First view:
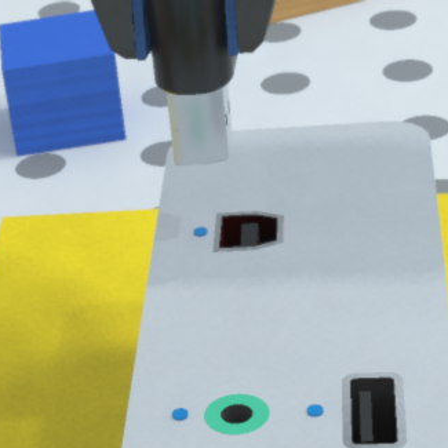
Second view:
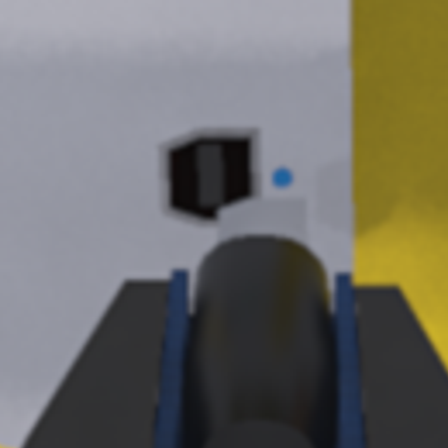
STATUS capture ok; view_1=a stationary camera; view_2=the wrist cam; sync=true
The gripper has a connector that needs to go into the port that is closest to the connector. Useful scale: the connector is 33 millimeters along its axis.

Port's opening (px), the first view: (248, 230)
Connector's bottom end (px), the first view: (204, 151)
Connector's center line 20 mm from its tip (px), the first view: (191, 16)
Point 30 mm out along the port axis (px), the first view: (232, 36)
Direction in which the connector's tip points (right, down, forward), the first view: [0.14, 0.81, 0.56]
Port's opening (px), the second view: (210, 178)
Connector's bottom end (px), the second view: (262, 238)
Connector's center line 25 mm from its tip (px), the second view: (259, 413)
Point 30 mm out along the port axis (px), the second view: (193, 354)
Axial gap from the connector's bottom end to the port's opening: 14 mm
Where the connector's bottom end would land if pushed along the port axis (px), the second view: (263, 169)
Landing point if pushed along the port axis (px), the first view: (212, 235)
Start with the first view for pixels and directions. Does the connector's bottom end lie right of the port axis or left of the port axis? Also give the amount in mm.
Left, 5 mm
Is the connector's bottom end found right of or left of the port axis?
Left
